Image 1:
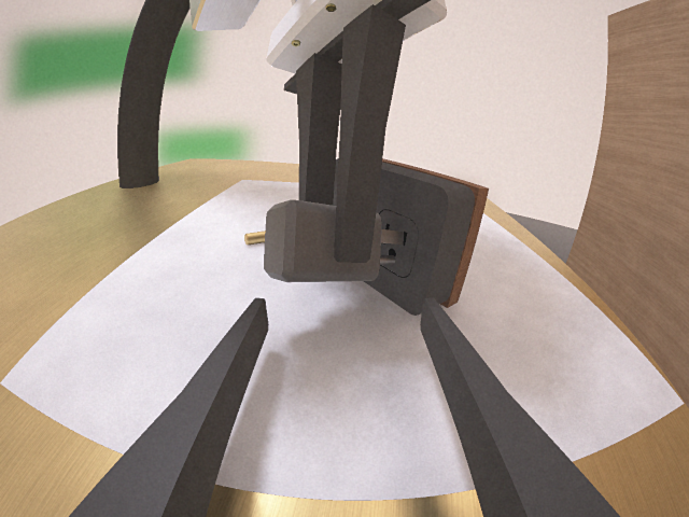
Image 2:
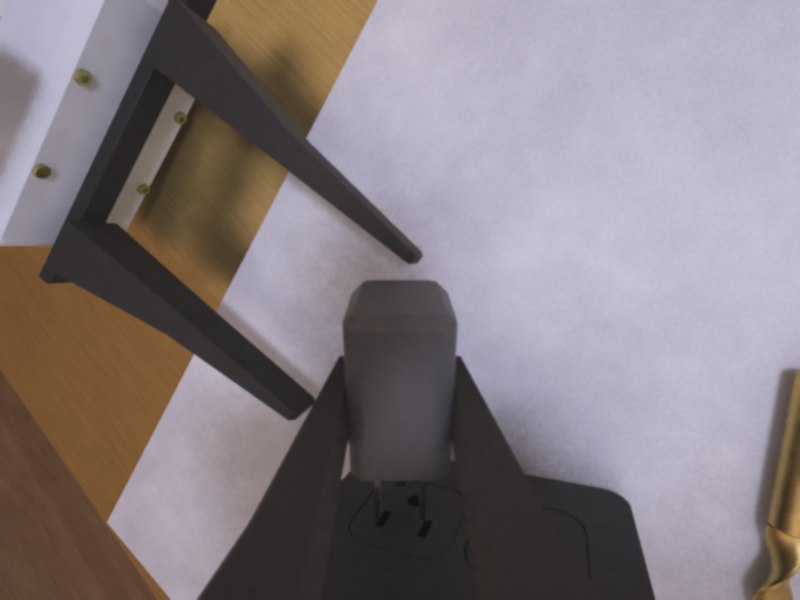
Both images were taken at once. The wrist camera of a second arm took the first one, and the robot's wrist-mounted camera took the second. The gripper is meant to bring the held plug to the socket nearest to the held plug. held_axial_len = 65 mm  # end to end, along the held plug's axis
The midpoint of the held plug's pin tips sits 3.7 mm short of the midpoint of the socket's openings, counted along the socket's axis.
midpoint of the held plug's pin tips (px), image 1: [393, 248]
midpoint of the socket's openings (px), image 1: [393, 243]
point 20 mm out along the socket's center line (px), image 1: [365, 249]
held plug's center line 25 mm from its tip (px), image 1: [354, 245]
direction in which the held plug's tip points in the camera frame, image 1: [0.81, 0.03, 0.58]
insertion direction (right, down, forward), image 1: [0.79, -0.19, 0.58]
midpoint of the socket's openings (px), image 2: [410, 512]
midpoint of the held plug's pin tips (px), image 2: [400, 496]
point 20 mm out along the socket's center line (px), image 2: [409, 449]
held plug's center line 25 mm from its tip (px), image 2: [400, 428]
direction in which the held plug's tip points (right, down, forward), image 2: [0.00, 0.94, 0.35]
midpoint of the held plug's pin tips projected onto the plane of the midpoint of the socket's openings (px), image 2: [400, 508]
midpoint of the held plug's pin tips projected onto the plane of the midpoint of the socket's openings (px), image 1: [398, 247]
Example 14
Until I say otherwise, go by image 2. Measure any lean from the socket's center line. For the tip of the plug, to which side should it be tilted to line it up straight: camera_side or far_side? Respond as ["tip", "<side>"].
["tip", "camera_side"]
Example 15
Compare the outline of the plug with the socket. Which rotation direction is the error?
Counterclockwise
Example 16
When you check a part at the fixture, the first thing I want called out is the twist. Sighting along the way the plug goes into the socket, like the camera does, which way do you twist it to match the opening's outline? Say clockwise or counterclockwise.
clockwise
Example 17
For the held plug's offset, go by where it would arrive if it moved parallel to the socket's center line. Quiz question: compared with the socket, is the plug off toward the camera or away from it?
Away from it
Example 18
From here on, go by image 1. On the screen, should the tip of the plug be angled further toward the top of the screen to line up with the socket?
Yes
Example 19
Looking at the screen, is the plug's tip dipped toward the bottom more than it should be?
Yes
